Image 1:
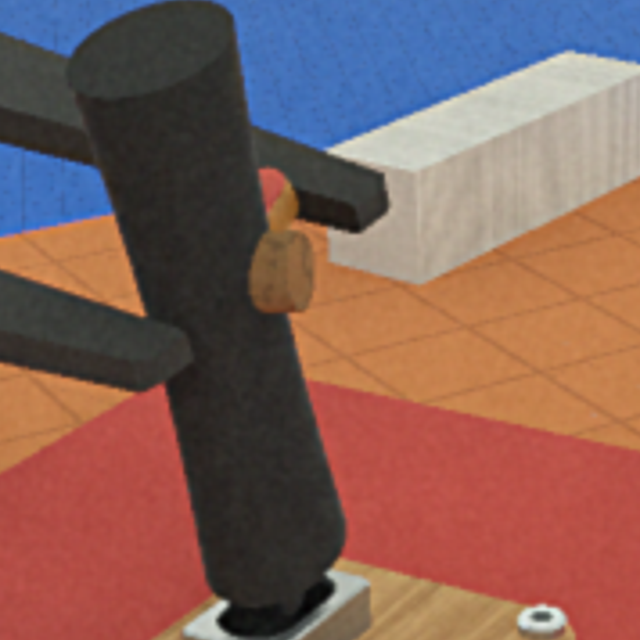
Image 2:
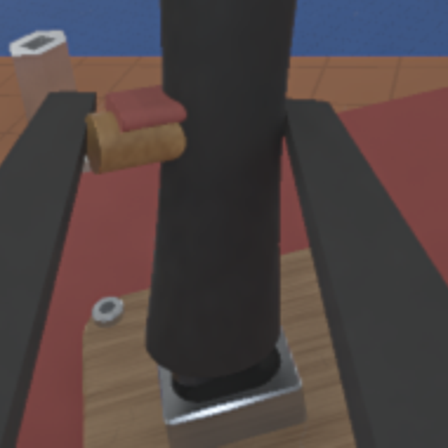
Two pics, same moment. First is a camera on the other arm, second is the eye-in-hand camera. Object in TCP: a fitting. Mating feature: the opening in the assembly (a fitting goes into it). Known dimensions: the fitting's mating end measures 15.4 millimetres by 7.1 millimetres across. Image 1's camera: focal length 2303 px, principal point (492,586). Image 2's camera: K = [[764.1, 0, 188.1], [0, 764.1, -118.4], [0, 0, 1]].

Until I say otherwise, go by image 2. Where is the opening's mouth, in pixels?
(225,368)
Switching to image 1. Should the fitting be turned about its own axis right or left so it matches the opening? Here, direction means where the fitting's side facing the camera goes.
left
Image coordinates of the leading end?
(285,583)
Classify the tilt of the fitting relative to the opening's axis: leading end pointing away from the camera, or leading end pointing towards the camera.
away
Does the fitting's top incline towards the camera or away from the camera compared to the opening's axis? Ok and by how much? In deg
9° towards
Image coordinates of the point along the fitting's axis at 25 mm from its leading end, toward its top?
(245,424)
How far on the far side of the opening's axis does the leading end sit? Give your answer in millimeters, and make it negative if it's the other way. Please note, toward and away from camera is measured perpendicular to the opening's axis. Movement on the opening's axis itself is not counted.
1.6
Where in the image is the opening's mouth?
(277,603)
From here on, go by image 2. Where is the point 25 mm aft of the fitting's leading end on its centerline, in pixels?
(218,227)
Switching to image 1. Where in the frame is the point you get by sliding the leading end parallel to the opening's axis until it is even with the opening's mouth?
(286,597)
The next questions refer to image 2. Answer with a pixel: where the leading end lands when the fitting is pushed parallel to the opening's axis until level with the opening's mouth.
(214,371)
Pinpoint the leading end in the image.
(212,361)
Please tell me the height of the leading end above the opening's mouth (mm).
2.0
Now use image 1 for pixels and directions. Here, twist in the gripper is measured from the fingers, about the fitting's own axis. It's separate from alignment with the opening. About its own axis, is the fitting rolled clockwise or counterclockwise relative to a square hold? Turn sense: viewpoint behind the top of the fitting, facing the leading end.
counterclockwise
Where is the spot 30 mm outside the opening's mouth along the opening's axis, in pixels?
(260,388)
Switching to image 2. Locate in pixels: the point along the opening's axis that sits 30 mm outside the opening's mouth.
(195,211)
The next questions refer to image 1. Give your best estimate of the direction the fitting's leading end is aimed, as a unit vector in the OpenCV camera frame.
[0.14, 0.77, 0.62]
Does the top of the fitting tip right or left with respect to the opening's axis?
left
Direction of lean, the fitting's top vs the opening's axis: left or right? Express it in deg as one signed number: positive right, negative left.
-8
